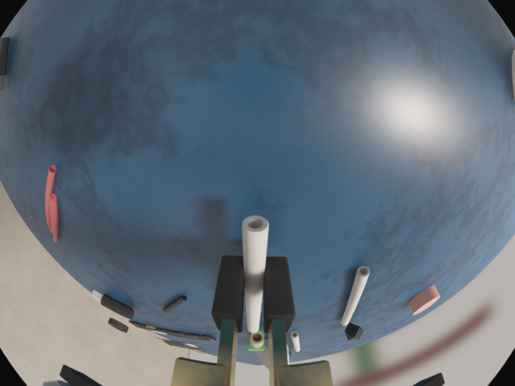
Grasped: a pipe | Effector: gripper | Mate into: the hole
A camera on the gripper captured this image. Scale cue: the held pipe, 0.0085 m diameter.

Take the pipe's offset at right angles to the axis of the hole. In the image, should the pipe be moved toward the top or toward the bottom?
Top

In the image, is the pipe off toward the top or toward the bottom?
Bottom

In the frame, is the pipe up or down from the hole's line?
It's down from the line in the frame.

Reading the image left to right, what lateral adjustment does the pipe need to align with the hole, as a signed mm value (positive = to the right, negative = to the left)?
+4 mm

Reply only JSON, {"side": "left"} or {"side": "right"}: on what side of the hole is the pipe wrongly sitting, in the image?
{"side": "left"}
